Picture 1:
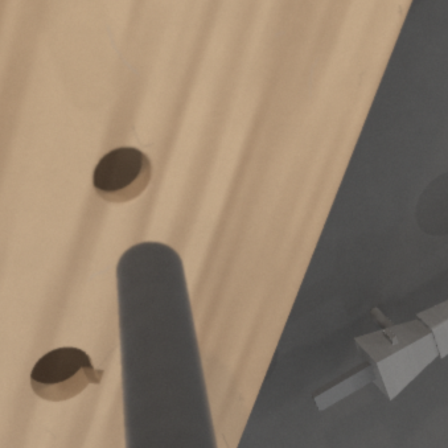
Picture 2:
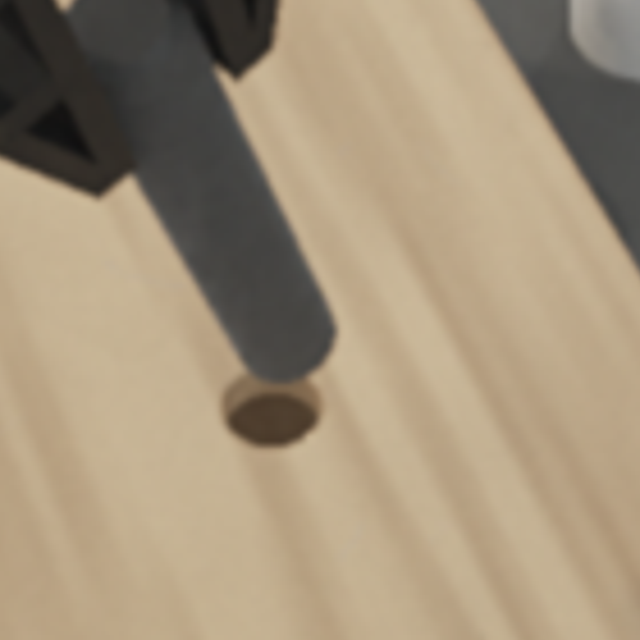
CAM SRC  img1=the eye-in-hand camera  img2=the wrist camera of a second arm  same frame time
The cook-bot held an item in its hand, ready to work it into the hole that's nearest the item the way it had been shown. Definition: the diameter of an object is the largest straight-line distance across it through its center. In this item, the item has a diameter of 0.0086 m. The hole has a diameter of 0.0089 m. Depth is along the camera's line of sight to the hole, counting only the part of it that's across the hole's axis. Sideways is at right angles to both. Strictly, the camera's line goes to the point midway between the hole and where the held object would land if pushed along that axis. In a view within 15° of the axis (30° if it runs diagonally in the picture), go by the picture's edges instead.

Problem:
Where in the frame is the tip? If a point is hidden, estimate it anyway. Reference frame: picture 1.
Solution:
[149, 266]
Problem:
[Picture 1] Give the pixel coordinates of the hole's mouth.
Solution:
[123, 176]
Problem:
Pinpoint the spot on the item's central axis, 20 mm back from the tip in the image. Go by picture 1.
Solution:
[161, 367]
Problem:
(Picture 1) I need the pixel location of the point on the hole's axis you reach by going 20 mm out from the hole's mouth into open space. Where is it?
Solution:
[173, 243]
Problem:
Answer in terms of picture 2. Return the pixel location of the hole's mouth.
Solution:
[272, 405]
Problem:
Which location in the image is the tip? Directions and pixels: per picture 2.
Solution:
[288, 340]
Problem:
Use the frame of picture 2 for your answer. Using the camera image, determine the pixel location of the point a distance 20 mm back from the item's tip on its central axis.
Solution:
[226, 224]
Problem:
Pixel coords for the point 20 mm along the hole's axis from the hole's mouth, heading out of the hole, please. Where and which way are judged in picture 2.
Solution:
[266, 264]
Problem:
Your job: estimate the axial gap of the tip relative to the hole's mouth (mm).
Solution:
16
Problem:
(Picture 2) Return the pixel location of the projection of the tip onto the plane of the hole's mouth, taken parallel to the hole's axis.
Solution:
[291, 452]
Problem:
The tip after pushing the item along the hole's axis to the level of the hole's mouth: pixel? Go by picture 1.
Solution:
[111, 209]
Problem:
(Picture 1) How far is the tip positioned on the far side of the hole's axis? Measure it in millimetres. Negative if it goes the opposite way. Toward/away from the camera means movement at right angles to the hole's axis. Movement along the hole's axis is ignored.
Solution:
3
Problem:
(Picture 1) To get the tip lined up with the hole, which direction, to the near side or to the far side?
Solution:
Near side
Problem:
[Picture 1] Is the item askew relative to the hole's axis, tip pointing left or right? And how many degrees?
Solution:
14° right
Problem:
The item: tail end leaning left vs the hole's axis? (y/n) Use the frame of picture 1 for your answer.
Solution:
Yes
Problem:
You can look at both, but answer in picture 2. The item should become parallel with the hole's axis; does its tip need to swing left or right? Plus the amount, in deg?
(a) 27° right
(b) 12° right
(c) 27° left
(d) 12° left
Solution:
d
